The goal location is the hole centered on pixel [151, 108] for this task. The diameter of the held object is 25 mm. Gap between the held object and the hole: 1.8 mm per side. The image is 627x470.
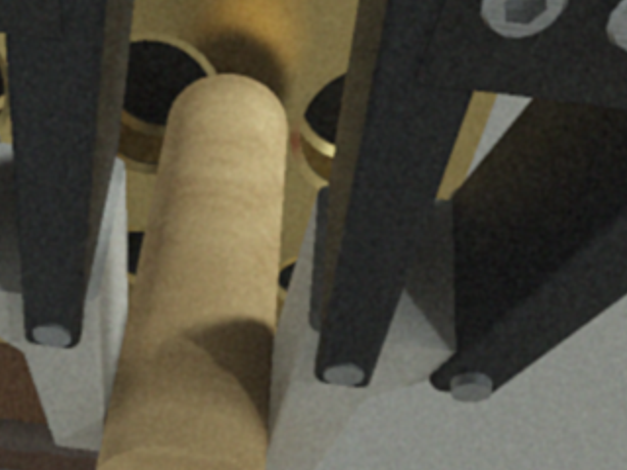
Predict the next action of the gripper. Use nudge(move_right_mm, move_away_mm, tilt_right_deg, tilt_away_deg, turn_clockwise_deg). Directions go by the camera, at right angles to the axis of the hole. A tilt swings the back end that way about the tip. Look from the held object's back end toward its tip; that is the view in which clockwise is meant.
nudge(-16.9, 3.8, -1, -6, 0)
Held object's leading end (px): [226, 129]
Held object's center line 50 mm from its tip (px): [204, 299]
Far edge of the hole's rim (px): [141, 165]
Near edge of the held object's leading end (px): [240, 75]
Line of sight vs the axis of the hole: 27°
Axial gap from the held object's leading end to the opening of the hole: 9.5 mm
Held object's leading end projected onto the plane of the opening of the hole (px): [229, 108]
